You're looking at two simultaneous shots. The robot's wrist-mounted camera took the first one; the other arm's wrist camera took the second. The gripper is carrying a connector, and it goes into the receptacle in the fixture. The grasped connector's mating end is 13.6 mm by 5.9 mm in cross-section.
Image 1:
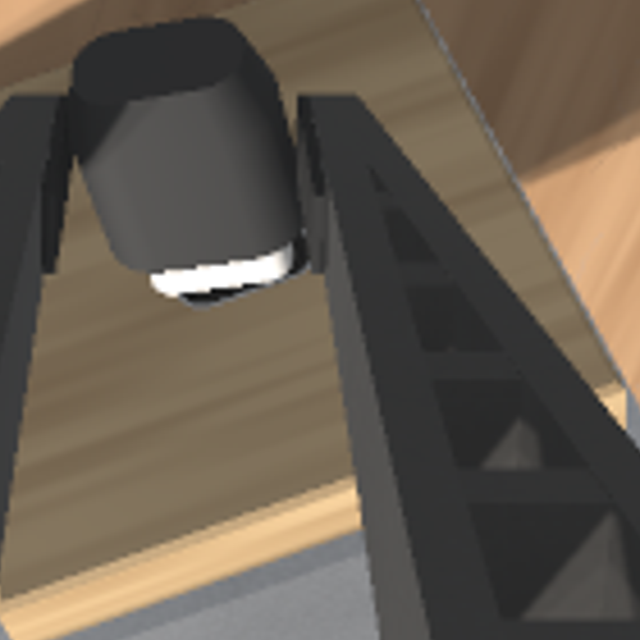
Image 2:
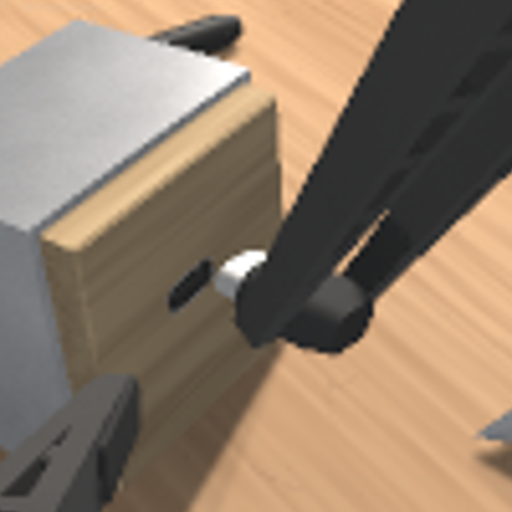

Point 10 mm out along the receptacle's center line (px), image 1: (227, 206)
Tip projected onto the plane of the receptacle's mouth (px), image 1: (240, 321)
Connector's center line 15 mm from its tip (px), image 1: (188, 157)
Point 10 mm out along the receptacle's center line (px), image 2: (231, 301)
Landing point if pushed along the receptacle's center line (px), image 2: (195, 253)
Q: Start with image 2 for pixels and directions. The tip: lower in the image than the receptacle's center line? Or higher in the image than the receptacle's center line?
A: Higher
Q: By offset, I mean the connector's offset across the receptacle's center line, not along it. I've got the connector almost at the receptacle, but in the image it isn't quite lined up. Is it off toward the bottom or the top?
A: top
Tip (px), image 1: (222, 264)
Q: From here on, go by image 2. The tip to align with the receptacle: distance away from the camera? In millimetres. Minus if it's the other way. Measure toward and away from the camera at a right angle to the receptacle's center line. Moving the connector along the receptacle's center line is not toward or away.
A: 2.9
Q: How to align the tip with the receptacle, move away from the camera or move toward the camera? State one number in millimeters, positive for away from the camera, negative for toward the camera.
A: 2.9
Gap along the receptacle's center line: 9.9 mm
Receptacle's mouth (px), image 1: (244, 264)
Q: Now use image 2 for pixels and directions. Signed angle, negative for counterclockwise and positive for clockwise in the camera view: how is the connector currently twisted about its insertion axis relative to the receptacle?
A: 15°
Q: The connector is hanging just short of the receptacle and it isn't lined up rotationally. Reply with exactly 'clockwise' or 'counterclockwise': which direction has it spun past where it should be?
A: clockwise
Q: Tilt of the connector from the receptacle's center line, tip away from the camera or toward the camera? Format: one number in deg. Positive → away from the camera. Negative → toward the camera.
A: -4
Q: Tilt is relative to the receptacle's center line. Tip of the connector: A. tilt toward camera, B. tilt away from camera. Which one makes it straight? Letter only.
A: B
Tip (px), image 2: (235, 269)
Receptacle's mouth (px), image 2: (191, 285)
